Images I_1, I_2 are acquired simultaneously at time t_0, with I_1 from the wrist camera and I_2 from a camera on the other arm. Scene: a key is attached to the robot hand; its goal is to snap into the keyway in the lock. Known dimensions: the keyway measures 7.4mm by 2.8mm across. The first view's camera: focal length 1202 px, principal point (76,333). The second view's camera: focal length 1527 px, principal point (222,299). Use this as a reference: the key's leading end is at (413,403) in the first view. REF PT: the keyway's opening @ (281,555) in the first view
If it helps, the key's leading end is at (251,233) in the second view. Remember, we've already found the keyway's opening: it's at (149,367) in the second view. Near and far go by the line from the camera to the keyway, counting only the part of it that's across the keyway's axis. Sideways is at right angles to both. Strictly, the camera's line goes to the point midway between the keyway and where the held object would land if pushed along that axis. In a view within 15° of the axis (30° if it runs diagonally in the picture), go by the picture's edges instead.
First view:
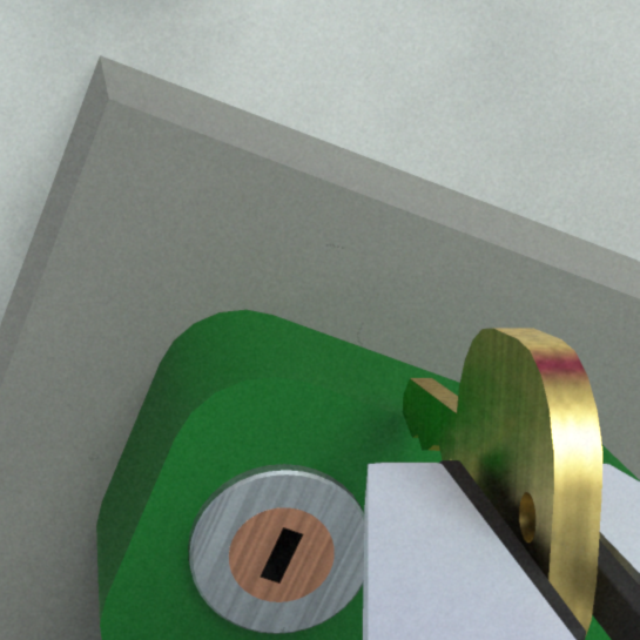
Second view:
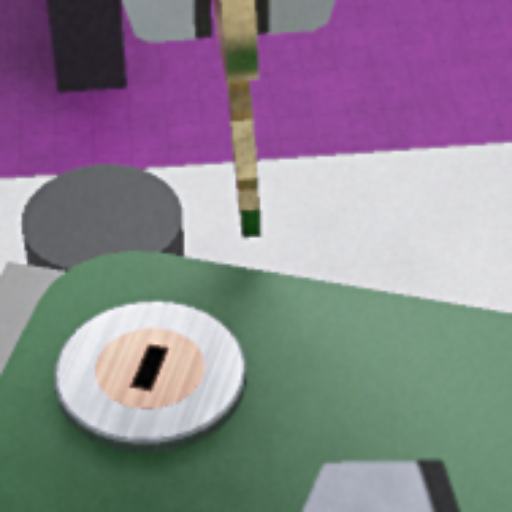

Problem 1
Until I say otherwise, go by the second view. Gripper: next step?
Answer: Swing the key's back end 3° right and 10° towards the camera, pivoting on its tip. Twist it 20° clockwise, as seen from its back end. Shift the key 13.3 mm left and 21.5 mm towards the camera. Then push it straight in.
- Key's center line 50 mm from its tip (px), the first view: (565,530)
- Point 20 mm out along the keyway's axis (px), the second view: (139,245)
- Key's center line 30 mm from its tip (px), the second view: (233,19)
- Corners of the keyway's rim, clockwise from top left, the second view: (147,343), (170,347), (151,392), (129,387)
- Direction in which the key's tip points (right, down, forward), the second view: [0.08, 0.81, 0.57]
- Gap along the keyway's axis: 1.4 mm
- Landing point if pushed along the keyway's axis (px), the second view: (251,240)
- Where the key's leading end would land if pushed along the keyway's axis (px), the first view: (410,399)
